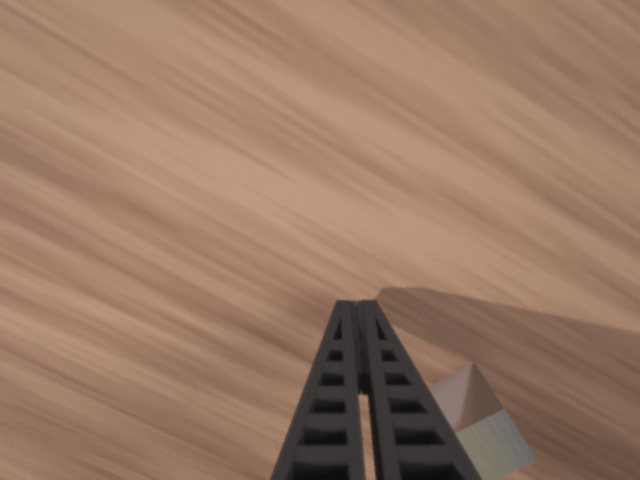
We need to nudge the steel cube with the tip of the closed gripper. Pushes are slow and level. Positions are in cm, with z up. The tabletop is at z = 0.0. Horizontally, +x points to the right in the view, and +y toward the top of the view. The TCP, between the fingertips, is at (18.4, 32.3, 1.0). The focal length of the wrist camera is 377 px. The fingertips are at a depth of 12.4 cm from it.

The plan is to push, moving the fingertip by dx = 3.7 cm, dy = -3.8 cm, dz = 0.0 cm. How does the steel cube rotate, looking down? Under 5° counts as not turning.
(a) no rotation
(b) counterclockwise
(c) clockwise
a

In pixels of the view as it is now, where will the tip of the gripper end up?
(457, 407)
